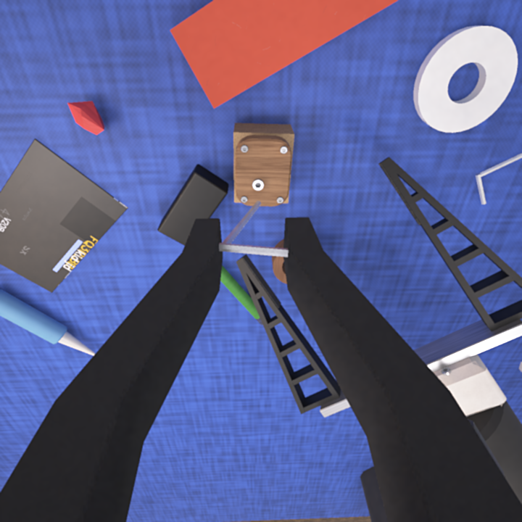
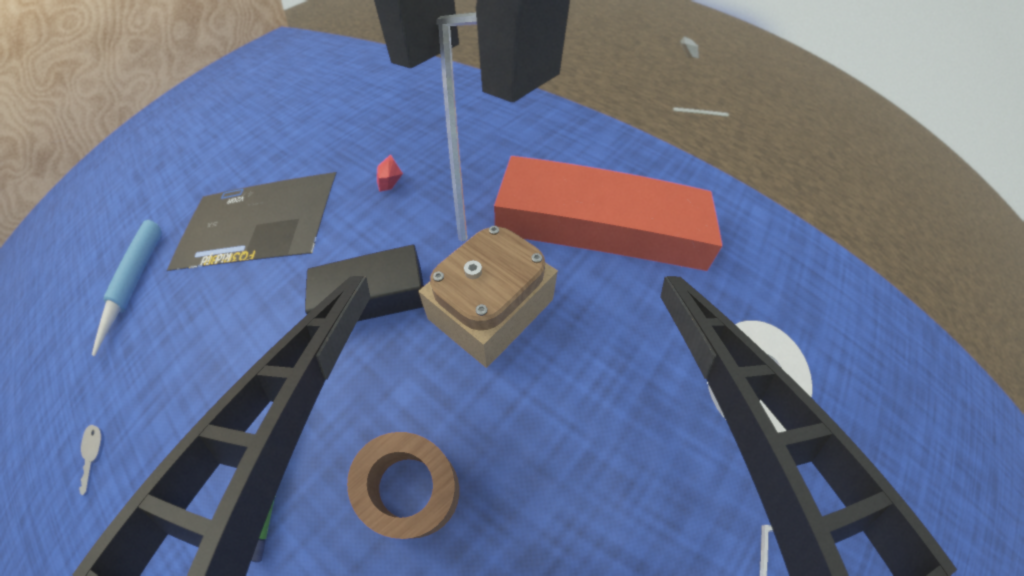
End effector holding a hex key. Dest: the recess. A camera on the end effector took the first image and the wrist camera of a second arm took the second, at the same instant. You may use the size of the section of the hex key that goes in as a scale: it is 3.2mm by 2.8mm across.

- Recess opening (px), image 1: (258, 185)
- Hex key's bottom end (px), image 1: (258, 203)
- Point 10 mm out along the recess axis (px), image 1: (258, 192)
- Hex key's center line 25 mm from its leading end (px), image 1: (249, 214)
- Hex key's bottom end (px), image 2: (463, 239)
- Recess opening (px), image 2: (472, 267)
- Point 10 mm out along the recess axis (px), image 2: (470, 250)
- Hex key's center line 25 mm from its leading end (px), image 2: (456, 171)
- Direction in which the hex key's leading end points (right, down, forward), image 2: [0.03, 0.79, 0.62]
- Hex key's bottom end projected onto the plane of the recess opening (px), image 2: (467, 272)
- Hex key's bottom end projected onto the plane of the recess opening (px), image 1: (257, 189)
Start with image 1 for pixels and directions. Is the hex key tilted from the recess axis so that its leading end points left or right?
Right
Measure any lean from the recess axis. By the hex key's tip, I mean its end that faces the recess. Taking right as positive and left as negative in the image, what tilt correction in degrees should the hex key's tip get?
-11.6°
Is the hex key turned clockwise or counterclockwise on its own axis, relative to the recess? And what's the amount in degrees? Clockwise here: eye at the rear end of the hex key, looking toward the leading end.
Can't tell exactly from this view: probably between 19.0° clockwise and 12.0° counterclockwise. A closer look or another angle would help.
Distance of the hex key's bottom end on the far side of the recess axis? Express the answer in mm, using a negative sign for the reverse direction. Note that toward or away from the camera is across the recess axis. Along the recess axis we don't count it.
2.9
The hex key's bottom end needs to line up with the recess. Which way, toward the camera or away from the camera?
Toward
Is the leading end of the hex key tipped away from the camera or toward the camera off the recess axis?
Away
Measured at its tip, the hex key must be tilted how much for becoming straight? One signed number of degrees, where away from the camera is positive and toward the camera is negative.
-12.9°
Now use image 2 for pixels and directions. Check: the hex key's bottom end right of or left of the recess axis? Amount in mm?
2.3 mm left
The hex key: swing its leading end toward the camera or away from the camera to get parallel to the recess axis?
Away
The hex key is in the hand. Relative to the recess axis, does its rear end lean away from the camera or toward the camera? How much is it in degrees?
17.3° away
